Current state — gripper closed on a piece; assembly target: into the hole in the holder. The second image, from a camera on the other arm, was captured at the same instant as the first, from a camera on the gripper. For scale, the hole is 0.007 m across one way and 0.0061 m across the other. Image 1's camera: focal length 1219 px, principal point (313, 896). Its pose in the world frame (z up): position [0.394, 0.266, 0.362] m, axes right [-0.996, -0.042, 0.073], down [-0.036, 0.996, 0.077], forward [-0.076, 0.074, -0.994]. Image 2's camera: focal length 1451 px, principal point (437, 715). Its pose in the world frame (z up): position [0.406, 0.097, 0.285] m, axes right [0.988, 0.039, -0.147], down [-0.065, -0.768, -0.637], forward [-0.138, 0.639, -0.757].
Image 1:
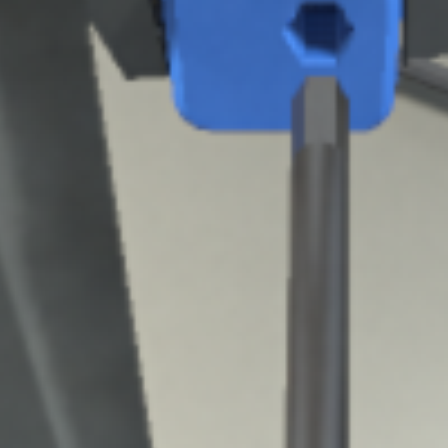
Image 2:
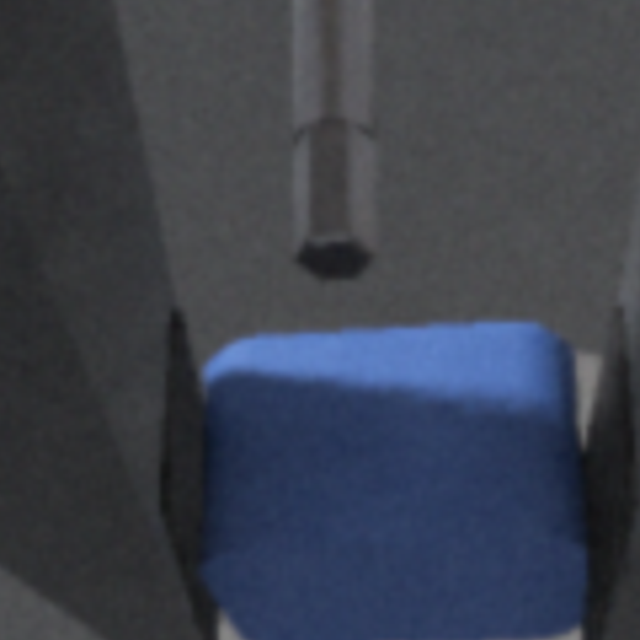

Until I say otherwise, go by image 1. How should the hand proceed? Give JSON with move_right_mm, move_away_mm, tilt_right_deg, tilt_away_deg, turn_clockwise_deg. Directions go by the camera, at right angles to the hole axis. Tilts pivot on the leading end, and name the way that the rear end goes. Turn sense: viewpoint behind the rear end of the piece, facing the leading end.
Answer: {"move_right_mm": -0.2, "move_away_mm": -0.1, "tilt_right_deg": 0, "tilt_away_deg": 0, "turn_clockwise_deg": 0}
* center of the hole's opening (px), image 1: (319, 33)
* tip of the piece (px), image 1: (320, 98)
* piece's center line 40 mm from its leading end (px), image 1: (317, 404)
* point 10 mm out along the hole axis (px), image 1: (318, 100)
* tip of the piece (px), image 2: (334, 261)
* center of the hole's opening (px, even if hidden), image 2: (337, 377)
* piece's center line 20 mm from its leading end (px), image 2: (333, 35)
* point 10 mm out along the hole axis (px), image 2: (336, 254)
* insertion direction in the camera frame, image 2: [0.02, 0.96, -0.28]
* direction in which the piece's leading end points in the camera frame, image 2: [0.02, 0.96, -0.29]
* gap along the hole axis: 9.5 mm
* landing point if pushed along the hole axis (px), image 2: (335, 378)
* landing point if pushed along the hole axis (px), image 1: (321, 34)
